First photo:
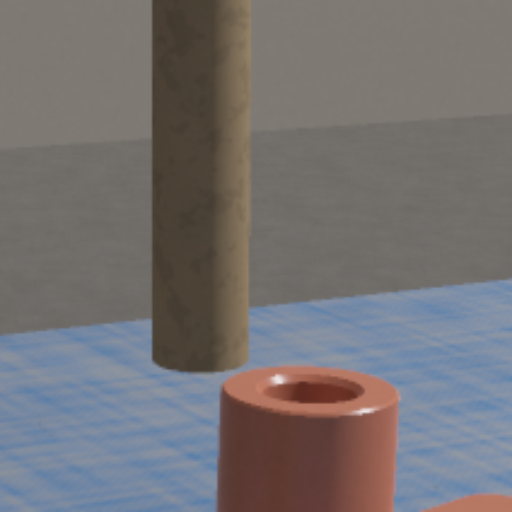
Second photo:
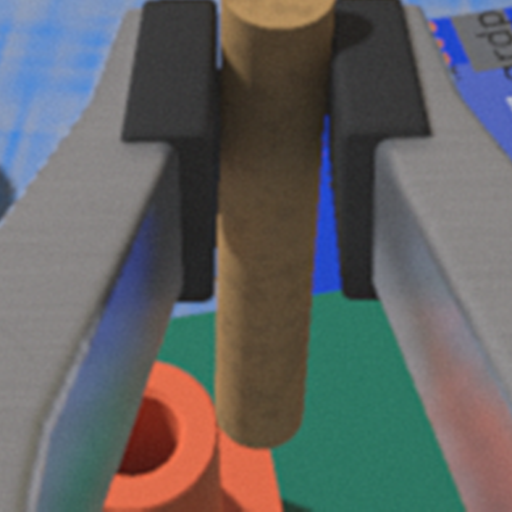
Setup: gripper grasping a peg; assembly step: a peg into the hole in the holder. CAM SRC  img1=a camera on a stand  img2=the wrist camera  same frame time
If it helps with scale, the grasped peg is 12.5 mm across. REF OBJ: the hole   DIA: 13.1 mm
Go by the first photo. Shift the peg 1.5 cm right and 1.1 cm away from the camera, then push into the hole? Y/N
Yes. It's already straight, so go ahead.
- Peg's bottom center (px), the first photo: (200, 359)
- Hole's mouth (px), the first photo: (310, 388)
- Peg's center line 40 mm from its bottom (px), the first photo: (201, 58)
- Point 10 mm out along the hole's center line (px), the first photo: (313, 317)
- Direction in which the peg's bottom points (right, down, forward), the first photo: [-0.02, 0.97, 0.25]
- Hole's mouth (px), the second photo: (135, 431)
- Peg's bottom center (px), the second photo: (259, 409)
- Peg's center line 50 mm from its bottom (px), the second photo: (270, 170)
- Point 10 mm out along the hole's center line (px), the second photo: (130, 391)
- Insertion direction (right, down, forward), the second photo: [0.00, 0.79, 0.61]
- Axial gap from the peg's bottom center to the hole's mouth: 0.6 cm
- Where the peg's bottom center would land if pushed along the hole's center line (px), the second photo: (260, 435)
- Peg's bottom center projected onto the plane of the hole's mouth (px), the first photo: (198, 405)
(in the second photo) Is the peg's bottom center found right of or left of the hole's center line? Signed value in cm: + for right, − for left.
1.8
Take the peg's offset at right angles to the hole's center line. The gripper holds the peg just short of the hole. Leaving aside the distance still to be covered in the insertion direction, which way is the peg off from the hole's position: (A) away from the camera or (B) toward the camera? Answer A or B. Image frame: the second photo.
B
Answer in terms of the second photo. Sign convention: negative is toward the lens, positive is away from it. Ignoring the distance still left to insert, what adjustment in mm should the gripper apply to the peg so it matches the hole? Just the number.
2
